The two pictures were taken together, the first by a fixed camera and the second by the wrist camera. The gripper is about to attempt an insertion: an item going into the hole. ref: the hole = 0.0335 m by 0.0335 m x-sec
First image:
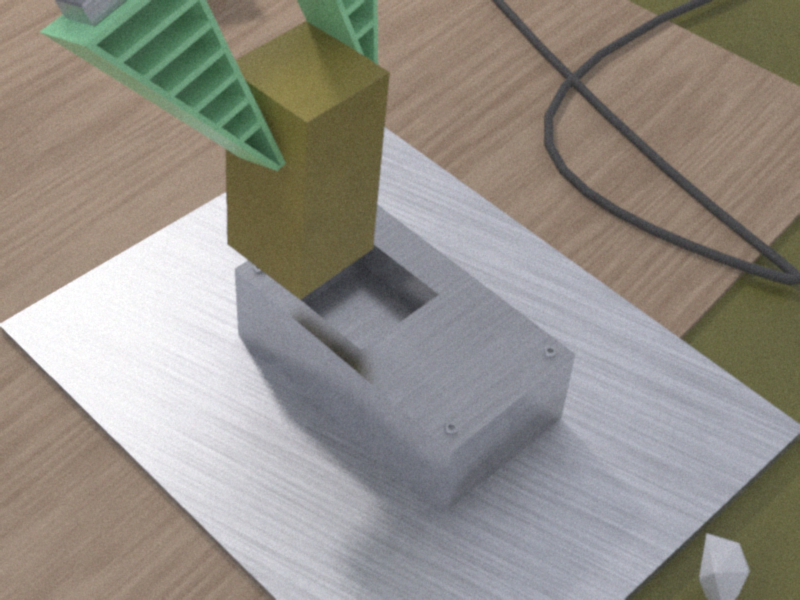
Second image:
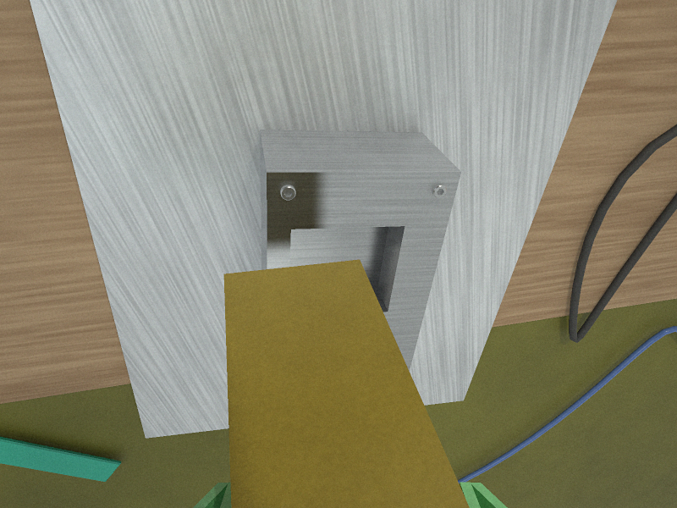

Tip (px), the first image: [300, 246]
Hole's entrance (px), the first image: [362, 291]
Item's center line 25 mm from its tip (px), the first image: [302, 183]
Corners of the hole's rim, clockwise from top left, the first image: [286, 288], [365, 237], [439, 294], [360, 349]
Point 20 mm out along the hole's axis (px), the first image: [364, 246]
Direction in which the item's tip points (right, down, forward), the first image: [-0.08, 0.68, 0.73]
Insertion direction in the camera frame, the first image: [-0.05, 0.67, 0.74]
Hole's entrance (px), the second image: [344, 274]
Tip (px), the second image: [295, 315]
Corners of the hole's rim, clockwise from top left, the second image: [291, 229], [404, 226], [387, 311], [288, 318]
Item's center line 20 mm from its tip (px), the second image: [309, 382]
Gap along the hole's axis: 26 mm
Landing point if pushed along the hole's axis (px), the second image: [284, 254]
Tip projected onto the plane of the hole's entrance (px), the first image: [300, 306]
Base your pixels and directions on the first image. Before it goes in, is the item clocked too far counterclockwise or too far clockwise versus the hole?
counterclockwise
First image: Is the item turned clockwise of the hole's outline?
No.
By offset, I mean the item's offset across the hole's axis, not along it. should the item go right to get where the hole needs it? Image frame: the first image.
yes
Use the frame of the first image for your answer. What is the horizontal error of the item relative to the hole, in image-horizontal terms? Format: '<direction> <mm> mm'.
left 19 mm
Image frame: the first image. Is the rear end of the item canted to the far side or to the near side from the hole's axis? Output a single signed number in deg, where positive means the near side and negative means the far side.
-1
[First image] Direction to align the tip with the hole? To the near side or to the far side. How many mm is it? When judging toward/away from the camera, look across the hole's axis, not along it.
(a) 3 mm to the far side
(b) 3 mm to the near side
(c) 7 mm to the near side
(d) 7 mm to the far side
d
